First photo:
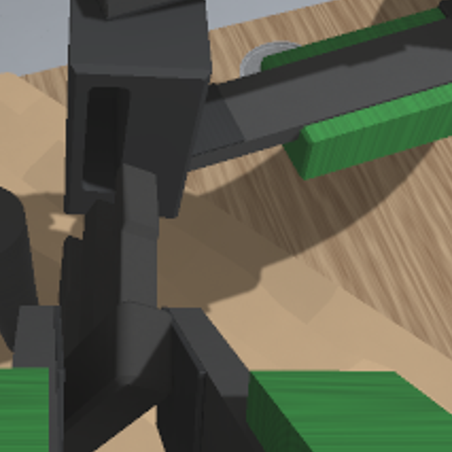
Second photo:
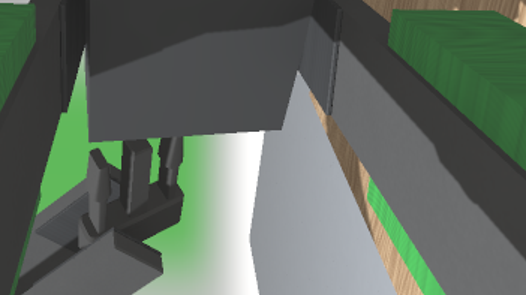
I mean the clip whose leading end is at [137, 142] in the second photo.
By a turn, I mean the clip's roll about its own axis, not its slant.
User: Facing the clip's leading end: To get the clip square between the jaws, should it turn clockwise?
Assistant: yes
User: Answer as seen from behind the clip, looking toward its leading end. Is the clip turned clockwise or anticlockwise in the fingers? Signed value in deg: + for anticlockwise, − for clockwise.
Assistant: -22
